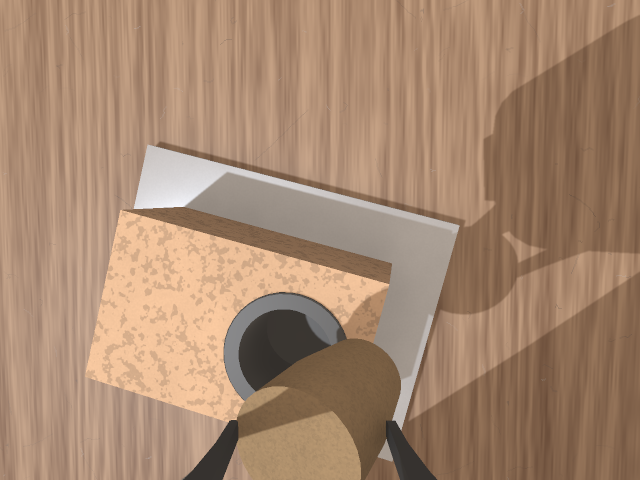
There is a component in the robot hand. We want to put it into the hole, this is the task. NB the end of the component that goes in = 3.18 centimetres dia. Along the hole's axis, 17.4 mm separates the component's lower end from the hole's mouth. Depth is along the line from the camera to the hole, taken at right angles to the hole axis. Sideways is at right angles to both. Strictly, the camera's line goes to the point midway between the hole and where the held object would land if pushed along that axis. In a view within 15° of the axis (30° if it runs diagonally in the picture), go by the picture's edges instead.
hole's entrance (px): x=285, y=356
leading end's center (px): x=361, y=377
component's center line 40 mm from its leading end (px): x=294, y=452
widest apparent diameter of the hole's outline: 96 px
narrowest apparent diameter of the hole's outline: 91 px
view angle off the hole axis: 20°
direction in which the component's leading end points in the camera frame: [0.45, -0.23, 0.86]
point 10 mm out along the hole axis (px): x=278, y=365
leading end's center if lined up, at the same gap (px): x=273, y=373
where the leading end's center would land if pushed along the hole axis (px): x=364, y=360
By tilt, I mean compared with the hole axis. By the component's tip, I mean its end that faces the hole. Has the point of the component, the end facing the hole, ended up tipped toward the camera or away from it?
Toward the camera
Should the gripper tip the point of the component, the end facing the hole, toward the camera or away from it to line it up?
Away from it
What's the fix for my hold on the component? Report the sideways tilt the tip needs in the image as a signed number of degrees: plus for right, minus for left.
-13°
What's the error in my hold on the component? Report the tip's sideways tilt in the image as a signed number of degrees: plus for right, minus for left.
13°
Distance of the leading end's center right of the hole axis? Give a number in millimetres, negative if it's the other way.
+24.3
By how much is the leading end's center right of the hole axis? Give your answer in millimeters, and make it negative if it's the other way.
+24.3
